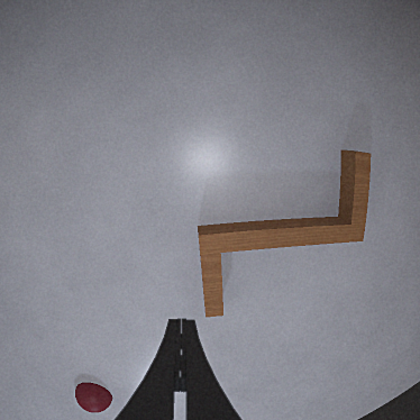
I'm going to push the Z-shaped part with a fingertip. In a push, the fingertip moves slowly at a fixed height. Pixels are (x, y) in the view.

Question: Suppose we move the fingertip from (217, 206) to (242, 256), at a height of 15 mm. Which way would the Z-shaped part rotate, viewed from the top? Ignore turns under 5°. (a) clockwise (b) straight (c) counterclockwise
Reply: c

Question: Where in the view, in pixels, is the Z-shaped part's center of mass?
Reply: (286, 232)

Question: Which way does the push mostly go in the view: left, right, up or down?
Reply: down
